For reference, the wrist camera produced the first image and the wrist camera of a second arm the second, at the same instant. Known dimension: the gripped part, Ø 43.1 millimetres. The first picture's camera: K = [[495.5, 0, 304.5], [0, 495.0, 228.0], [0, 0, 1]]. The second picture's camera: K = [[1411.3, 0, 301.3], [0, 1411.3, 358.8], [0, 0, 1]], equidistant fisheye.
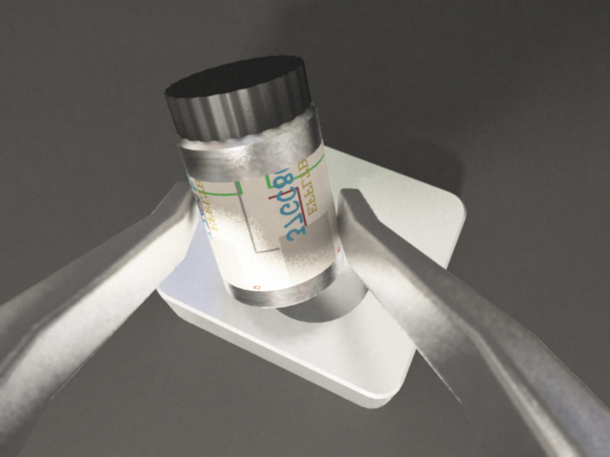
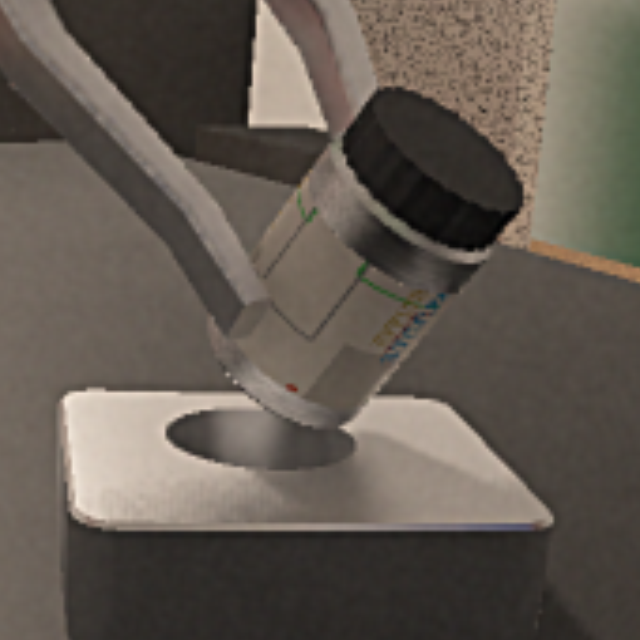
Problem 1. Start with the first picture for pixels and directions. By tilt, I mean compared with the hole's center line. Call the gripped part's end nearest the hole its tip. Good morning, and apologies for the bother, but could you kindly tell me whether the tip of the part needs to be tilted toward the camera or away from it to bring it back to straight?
Away

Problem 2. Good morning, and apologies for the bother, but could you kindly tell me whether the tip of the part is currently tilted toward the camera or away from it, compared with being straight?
Toward

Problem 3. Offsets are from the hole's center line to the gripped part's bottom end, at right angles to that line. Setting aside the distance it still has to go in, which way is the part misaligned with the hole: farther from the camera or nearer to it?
Nearer

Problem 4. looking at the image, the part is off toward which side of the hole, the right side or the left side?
the left side

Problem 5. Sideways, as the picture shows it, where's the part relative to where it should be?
Too far left

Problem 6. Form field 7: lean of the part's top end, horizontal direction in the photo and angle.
Left, 6.9°

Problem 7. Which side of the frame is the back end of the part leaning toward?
Left
